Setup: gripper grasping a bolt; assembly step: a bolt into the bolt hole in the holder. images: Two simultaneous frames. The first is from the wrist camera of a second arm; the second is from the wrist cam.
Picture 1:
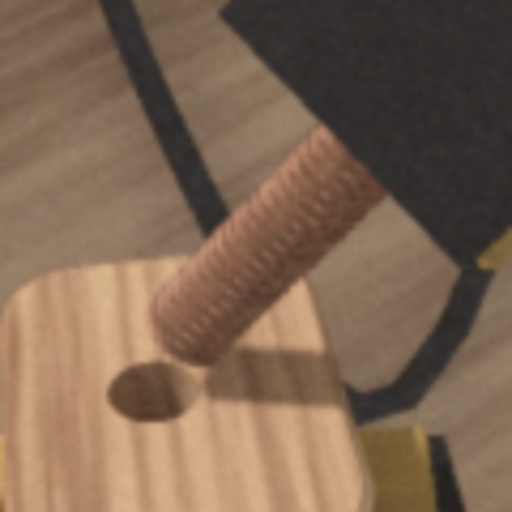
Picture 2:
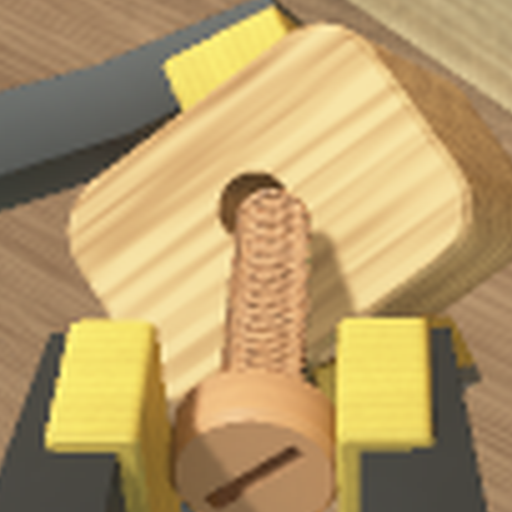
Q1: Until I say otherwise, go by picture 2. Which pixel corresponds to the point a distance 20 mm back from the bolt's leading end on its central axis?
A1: (264, 340)
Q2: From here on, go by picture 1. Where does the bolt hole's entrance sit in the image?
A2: (153, 391)
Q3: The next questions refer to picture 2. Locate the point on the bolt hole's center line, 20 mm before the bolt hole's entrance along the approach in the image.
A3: (195, 204)
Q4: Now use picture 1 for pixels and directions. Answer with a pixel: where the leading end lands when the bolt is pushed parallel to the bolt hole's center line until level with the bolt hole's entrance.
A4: (184, 371)
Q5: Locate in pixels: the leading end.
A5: (181, 332)
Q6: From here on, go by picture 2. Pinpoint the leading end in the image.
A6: (274, 218)
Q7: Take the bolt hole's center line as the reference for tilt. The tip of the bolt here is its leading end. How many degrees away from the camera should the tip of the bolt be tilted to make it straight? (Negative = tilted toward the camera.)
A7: -14.9°
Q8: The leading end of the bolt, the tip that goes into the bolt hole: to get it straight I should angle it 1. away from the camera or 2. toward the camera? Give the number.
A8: 2
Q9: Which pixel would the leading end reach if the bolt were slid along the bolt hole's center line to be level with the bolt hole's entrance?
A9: (286, 219)
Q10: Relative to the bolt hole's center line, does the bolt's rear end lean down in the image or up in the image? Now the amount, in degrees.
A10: down, 35.3°
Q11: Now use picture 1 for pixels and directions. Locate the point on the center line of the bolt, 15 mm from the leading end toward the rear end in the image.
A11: (284, 229)
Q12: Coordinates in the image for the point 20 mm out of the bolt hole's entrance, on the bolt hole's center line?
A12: (135, 201)
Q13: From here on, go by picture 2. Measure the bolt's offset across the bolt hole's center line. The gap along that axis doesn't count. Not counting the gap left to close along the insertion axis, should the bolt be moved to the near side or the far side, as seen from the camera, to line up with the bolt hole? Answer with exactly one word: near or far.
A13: far
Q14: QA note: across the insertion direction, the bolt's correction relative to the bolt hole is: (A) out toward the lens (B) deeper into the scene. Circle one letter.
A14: B
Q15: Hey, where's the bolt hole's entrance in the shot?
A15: (254, 208)
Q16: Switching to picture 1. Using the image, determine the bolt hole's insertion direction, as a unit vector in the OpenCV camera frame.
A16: [0.01, 0.83, 0.56]
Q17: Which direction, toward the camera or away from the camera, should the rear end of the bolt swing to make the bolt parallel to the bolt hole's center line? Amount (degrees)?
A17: away, 12.4°
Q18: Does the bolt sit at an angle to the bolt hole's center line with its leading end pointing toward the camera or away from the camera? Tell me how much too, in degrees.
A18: away, 12.4°
